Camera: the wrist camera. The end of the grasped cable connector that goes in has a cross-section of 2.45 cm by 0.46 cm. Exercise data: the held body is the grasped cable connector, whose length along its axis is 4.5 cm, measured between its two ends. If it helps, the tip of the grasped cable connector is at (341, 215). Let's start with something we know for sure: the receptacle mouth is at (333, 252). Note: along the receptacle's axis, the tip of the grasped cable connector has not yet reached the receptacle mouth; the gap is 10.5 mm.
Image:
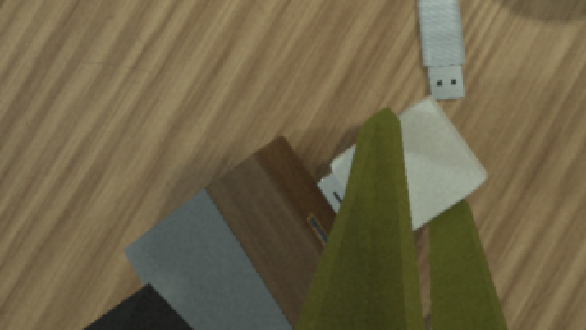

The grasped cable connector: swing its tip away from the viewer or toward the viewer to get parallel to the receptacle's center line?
toward

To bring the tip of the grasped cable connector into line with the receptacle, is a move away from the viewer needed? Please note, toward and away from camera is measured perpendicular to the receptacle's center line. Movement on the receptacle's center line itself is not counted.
yes

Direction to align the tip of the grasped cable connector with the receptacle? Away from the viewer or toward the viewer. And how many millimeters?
away, 6.4 mm

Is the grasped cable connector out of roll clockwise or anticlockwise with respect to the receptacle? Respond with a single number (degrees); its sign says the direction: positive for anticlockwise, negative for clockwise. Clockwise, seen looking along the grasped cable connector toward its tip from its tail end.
1

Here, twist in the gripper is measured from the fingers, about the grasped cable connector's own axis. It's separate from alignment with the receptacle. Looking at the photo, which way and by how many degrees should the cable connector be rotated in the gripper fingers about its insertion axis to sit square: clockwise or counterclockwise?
counterclockwise, 16°

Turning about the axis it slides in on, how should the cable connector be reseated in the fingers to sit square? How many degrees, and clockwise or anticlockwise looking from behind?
16 degrees anticlockwise

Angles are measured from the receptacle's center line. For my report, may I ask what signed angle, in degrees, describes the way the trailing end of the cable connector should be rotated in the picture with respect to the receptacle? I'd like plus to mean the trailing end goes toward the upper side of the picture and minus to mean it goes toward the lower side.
+2°

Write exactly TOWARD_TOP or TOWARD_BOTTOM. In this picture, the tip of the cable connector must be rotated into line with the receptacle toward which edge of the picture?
TOWARD_BOTTOM

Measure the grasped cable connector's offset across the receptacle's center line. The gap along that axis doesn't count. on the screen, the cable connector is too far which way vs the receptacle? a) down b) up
b

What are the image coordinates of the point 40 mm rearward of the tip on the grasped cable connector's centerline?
(443, 145)

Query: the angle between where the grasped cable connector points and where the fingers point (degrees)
90 degrees

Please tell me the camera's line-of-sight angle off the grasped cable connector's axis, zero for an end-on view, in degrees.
64 degrees

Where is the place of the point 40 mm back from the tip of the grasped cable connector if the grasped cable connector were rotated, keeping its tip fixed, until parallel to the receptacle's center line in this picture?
(442, 139)

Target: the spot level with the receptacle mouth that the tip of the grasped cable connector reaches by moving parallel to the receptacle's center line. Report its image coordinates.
(314, 235)

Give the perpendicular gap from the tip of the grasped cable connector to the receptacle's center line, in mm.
9.8 mm
